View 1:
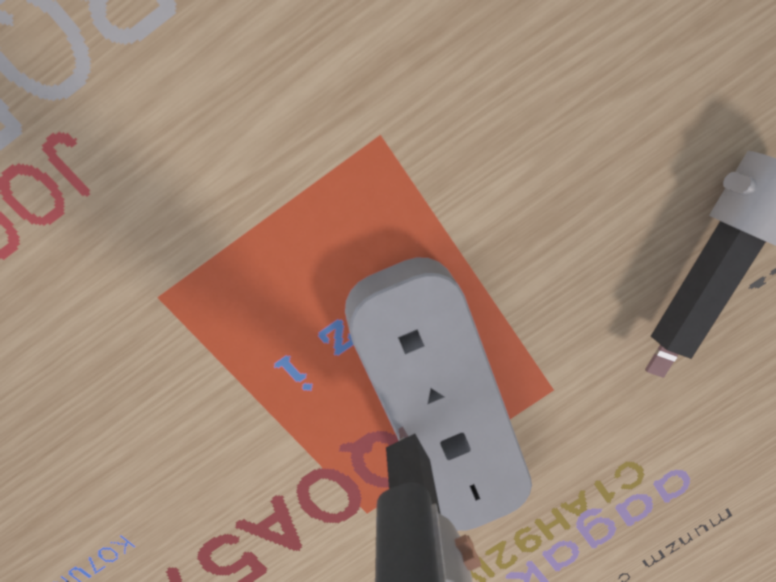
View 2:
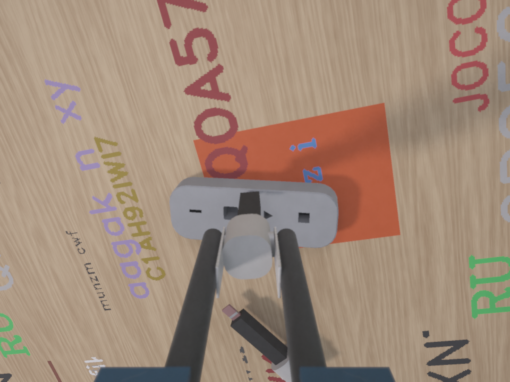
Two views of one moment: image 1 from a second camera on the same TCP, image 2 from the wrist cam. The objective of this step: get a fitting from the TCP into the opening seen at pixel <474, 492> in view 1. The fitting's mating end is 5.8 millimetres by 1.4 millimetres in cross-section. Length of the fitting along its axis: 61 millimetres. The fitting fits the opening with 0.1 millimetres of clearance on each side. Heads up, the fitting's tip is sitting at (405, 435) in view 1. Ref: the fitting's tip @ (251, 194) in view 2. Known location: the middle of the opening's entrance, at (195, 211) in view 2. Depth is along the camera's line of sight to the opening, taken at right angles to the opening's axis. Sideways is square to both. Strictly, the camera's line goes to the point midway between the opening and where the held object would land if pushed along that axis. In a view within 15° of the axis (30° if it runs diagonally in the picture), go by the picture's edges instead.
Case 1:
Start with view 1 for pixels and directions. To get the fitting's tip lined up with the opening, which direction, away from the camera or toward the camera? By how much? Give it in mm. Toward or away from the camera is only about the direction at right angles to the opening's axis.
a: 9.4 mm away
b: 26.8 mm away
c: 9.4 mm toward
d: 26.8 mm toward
b
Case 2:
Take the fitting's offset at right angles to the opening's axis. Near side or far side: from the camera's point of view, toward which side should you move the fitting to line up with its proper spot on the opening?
Far side
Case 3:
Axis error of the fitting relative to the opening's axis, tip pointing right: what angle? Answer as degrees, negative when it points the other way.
4.4
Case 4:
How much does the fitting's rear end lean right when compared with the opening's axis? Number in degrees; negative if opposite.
-4.4
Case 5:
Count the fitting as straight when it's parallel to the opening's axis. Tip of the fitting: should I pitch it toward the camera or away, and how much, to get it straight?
Toward, 7.4°
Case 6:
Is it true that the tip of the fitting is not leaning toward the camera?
Yes
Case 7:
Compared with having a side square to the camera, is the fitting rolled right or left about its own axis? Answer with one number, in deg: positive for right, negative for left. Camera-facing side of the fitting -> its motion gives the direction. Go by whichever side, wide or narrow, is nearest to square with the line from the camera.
-19.7
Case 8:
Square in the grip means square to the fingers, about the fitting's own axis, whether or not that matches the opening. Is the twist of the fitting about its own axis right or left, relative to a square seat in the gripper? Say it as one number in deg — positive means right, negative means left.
-5.4
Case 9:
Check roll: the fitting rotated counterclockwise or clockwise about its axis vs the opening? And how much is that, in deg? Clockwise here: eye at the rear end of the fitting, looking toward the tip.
counterclockwise, 5.6°
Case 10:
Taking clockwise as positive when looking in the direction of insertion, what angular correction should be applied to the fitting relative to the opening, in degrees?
5.6°
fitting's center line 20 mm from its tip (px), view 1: (411, 480)
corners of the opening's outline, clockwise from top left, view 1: (469, 485), (474, 483), (480, 498), (475, 501)
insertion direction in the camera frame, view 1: [-0.16, -0.38, 0.91]
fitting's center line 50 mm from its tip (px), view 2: (248, 242)
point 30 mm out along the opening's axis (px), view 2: (176, 242)
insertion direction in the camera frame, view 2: [0.14, -0.40, 0.91]
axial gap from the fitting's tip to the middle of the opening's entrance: 0.5 mm
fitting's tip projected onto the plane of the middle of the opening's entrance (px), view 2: (251, 193)
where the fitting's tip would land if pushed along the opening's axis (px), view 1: (405, 434)
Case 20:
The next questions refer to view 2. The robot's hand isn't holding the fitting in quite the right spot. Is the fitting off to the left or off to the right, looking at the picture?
It's off to the right.
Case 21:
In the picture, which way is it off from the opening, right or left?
right
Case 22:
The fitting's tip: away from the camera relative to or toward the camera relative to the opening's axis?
toward
